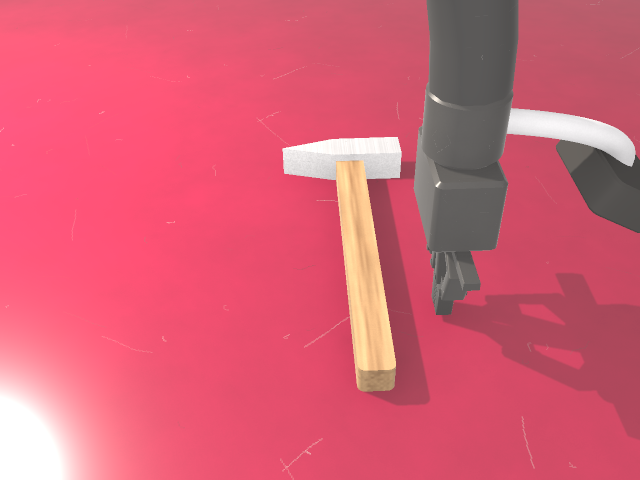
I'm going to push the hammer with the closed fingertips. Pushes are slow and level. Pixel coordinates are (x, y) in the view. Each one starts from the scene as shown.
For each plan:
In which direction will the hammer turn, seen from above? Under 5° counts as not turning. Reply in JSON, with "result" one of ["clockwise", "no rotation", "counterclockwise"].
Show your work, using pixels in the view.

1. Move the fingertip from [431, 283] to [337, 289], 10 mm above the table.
Center of mass: [353, 169]
Looking along the push, its line passes 140 mm left of the center of mass.
Pushing on the left turns it clockwise.
Answer: {"result": "clockwise"}

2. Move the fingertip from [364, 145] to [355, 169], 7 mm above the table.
Center of mass: [353, 169]
The line of the push goes through the center of mass.
That leaves almost no lever to turn it.
Answer: {"result": "no rotation"}

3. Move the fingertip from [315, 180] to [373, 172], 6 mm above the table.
Center of mass: [353, 169]
Looking along the push, its line passes 1 mm left of the center of mass.
That leaves almost no lever to turn it.
Answer: {"result": "no rotation"}
